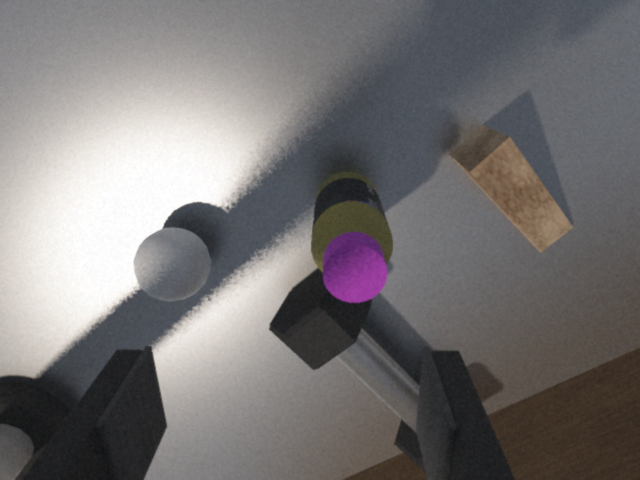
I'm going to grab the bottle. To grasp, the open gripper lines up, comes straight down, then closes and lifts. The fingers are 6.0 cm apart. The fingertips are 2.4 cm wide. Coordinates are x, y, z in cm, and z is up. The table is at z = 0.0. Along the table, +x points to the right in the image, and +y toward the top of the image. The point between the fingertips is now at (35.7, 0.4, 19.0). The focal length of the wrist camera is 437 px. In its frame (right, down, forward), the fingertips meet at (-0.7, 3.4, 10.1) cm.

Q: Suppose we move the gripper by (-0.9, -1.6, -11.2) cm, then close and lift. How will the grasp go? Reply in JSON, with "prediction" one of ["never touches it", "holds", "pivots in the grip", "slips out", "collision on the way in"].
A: {"prediction": "collision on the way in"}

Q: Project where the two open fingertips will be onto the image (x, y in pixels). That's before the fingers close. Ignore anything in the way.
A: (229, 251) and (353, 251)

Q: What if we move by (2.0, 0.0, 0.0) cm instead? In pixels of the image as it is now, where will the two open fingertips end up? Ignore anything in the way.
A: (245, 388) and (506, 390)

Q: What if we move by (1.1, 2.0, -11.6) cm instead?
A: (267, 177) and (399, 176)
